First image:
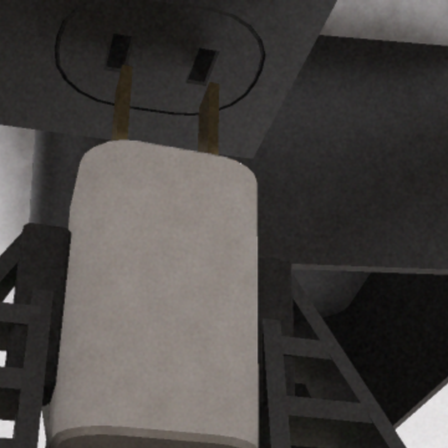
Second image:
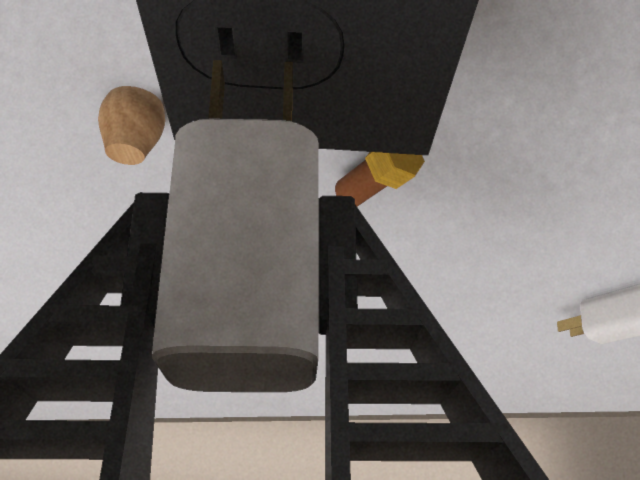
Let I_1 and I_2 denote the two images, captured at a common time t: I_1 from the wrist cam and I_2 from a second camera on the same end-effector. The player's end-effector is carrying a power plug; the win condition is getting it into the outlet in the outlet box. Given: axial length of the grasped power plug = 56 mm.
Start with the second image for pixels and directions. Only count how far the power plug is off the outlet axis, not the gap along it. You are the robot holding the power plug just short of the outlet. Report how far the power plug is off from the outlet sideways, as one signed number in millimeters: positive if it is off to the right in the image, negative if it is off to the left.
-0.6 mm
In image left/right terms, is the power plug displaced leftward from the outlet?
Yes
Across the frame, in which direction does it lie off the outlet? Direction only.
left
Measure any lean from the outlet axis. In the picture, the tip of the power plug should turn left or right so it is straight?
right
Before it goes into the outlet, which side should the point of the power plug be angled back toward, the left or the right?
It should be angled back toward the right.
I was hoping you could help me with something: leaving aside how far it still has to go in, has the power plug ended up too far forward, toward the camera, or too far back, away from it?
back
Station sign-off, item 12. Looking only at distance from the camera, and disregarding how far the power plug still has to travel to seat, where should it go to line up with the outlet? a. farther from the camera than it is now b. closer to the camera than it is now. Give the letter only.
b
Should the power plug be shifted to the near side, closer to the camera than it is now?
Yes
